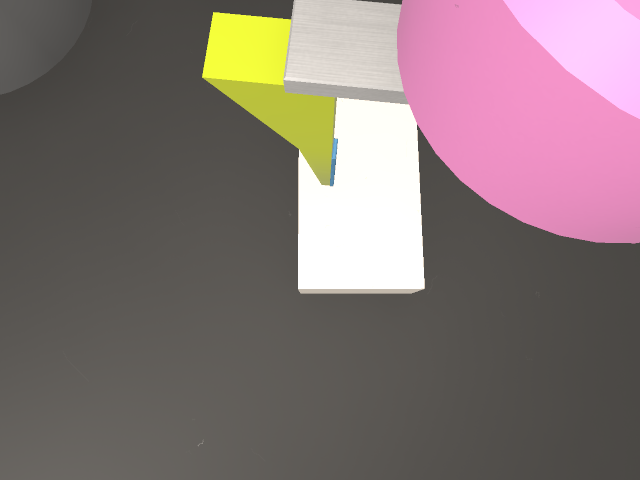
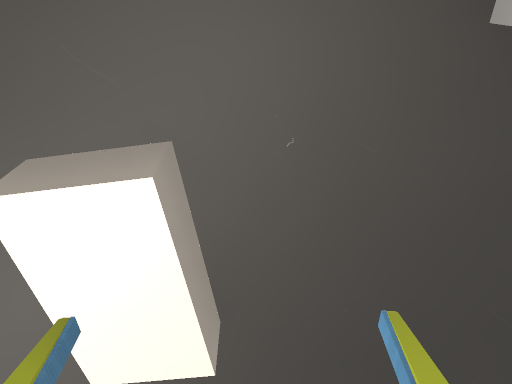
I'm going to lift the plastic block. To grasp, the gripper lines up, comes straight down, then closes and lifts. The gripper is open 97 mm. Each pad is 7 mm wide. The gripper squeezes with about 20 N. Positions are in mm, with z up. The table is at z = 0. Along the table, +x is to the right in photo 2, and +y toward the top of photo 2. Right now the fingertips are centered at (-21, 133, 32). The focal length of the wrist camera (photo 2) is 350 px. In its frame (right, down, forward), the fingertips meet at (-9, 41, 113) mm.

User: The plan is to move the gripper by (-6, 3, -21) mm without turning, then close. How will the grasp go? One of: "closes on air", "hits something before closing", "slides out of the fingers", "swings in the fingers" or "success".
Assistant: hits something before closing

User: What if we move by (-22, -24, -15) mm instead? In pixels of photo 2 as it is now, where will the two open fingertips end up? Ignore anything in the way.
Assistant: (55, 334) and (301, 328)
